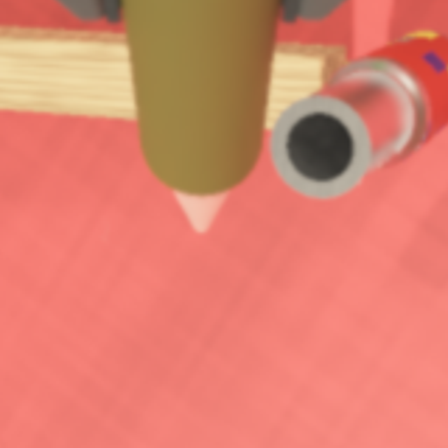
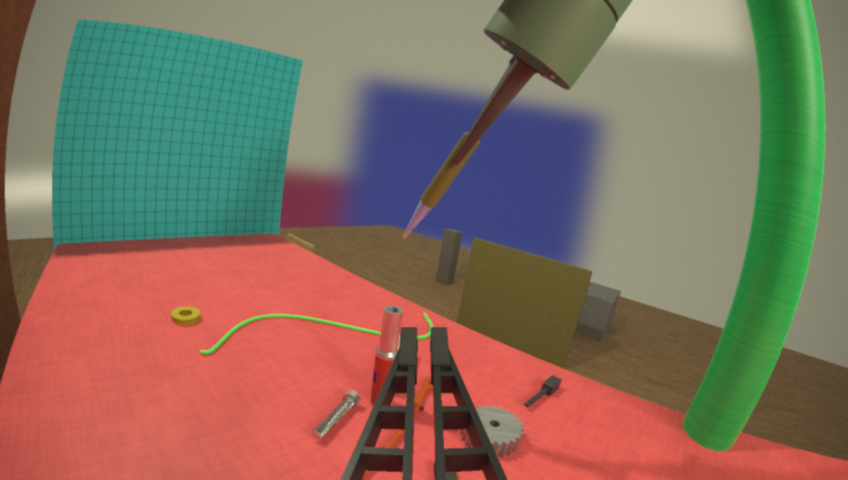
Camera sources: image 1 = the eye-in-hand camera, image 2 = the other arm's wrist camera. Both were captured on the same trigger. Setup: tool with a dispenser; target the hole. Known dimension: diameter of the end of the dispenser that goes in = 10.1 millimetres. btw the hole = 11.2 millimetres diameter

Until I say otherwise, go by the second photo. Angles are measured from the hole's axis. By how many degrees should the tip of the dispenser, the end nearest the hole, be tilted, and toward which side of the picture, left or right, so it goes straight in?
22° to the right
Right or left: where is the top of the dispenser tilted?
right
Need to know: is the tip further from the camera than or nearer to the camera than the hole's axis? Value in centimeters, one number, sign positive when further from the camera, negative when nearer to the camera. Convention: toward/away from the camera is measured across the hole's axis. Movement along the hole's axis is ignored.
0.00
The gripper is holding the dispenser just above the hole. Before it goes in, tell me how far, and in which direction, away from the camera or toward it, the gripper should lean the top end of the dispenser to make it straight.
22 degrees, away from the camera
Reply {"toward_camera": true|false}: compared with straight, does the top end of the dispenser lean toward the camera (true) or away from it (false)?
{"toward_camera": true}
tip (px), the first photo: (201, 224)
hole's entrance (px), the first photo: (320, 147)
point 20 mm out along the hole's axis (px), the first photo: (287, 167)
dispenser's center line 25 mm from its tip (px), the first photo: (201, 168)
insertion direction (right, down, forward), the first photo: [0.31, -0.05, 0.95]
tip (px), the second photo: (403, 238)
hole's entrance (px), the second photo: (393, 309)
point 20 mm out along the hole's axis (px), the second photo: (396, 287)
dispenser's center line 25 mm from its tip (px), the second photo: (419, 214)
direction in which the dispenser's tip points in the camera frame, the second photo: [-0.51, 0.71, 0.48]
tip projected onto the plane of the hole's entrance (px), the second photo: (393, 309)
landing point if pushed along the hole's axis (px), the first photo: (320, 148)
